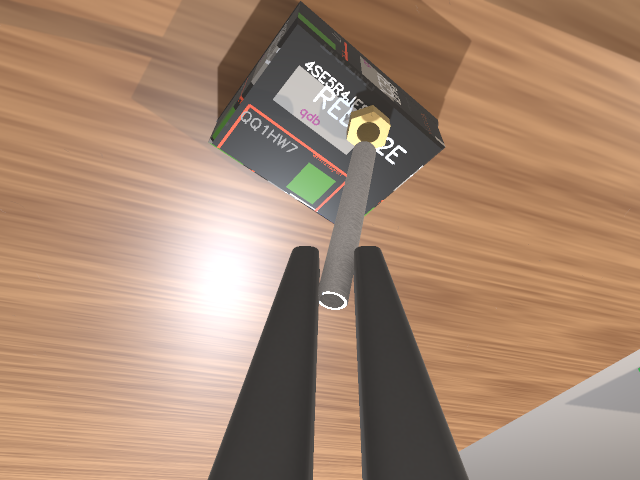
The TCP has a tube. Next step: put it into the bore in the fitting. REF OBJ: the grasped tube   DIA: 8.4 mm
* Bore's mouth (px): [368, 132]
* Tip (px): [364, 151]
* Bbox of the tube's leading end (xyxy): [353, 141, 376, 160]
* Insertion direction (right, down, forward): [0.03, -0.68, 0.73]
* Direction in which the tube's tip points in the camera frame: [0.20, -0.72, 0.66]
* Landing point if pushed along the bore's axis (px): [363, 139]
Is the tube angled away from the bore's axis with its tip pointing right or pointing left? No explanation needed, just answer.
Right
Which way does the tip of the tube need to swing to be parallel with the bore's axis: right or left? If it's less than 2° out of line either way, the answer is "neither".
Left
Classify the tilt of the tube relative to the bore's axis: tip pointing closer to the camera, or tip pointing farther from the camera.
Closer
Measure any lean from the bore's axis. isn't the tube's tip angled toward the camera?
yes
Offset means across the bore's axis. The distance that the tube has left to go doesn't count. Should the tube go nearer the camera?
Yes
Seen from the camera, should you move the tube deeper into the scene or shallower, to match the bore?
Shallower
